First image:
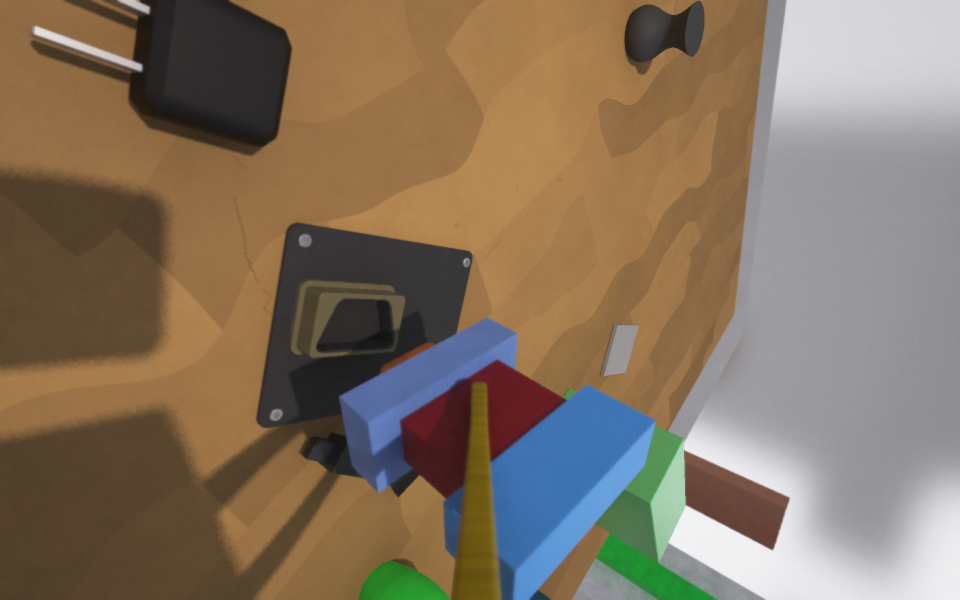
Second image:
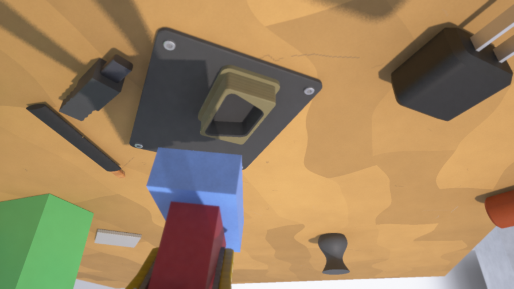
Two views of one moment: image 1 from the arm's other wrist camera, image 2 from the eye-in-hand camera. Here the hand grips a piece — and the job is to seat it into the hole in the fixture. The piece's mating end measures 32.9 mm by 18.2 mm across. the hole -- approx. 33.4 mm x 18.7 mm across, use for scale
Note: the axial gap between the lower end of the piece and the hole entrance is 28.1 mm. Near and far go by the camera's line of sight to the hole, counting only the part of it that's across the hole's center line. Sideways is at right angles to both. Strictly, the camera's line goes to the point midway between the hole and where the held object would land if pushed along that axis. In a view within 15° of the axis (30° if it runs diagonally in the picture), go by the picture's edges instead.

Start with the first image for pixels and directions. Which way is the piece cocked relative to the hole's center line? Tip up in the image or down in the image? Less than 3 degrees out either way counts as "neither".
Up
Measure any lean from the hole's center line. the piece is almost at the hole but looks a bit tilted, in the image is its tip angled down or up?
its tip is angled up.
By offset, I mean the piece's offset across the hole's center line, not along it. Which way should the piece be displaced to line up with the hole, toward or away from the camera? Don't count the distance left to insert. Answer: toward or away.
toward
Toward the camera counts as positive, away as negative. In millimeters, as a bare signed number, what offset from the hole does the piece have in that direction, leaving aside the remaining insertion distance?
-4.1
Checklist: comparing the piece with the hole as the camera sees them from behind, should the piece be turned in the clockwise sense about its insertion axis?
Yes
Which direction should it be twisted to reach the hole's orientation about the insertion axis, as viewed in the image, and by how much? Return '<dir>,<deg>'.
clockwise,24
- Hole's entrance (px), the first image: (361, 325)
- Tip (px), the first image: (408, 374)
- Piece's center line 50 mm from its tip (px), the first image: (522, 457)
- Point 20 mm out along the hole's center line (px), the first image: (396, 342)
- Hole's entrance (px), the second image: (235, 120)
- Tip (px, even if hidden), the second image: (212, 172)
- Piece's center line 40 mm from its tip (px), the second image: (192, 275)
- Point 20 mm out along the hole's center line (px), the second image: (233, 158)
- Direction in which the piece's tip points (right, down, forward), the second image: [0.10, -0.82, 0.57]
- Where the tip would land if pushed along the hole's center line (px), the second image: (217, 116)
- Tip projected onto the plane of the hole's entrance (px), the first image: (359, 347)
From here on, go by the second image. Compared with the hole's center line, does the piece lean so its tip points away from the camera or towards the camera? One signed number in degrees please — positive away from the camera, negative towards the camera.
2
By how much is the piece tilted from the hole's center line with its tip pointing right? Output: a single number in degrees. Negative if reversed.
5
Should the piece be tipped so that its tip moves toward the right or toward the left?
Its tip should move toward the left.
